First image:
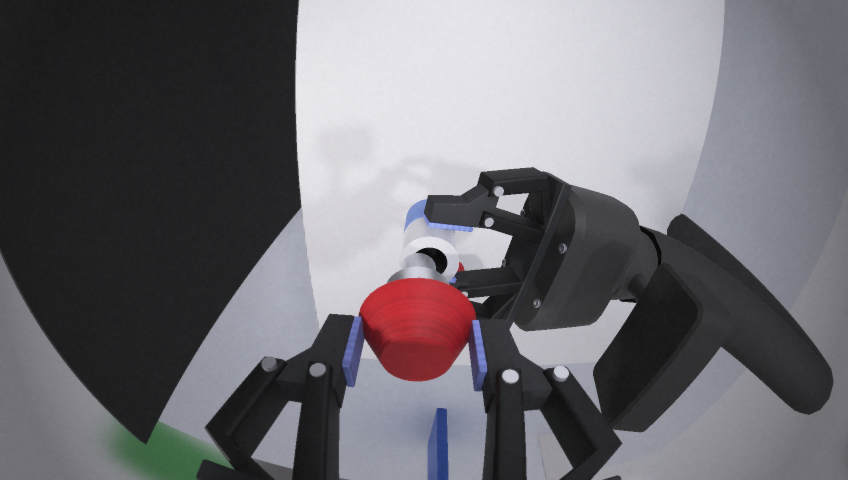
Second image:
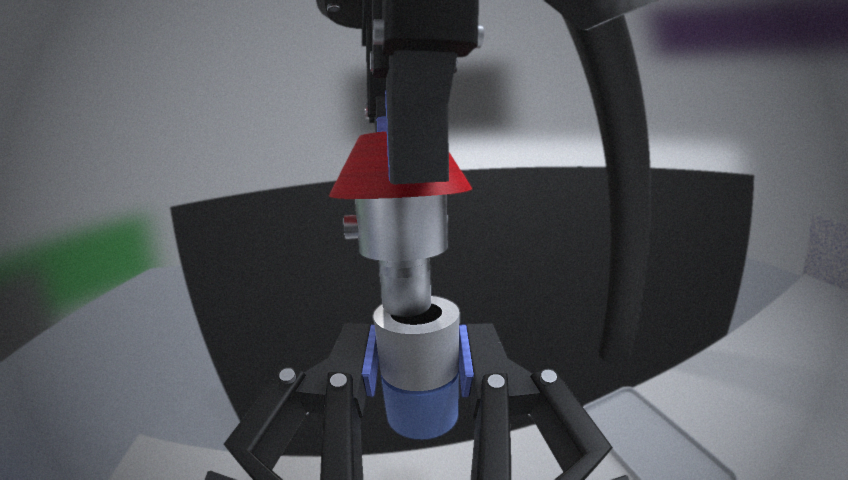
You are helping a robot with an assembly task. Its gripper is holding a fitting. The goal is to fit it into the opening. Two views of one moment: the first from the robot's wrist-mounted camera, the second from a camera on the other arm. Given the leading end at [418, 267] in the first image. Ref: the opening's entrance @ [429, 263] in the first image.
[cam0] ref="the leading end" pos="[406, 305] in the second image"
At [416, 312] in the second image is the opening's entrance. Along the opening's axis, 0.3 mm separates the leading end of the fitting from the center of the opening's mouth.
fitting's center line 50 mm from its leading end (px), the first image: [416, 353]
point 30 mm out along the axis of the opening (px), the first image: [429, 307]
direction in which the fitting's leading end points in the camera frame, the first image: [-0.01, -0.48, 0.88]
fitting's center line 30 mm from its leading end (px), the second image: [401, 213]
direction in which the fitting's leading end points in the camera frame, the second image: [0.04, 0.97, 0.25]
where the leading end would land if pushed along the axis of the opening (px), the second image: [407, 306]
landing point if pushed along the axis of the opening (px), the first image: [418, 266]
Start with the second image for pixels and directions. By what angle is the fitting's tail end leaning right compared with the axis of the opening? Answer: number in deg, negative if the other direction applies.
0
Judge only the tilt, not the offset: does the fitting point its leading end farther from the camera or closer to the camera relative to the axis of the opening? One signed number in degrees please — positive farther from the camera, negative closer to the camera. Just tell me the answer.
1
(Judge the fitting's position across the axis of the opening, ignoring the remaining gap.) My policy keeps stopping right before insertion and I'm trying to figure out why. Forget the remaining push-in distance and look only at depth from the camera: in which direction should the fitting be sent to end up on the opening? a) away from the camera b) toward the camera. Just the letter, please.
b
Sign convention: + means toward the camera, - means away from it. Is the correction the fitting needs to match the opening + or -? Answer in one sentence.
The correction is +.
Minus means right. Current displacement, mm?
3 mm
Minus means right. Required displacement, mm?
-3 mm
